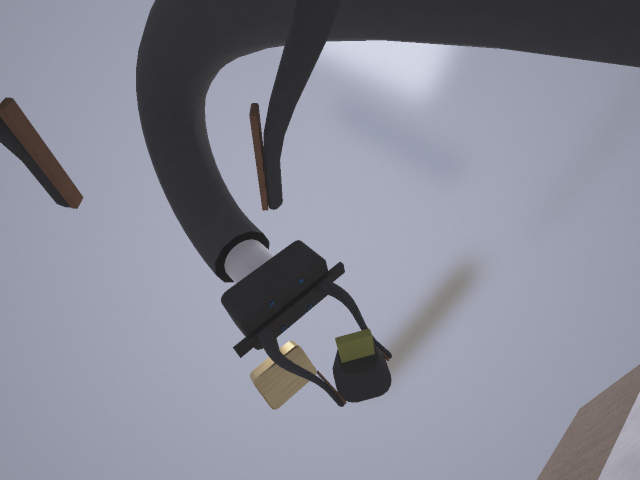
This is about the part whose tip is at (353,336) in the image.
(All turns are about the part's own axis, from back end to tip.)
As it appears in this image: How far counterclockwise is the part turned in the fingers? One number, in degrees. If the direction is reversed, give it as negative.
-29
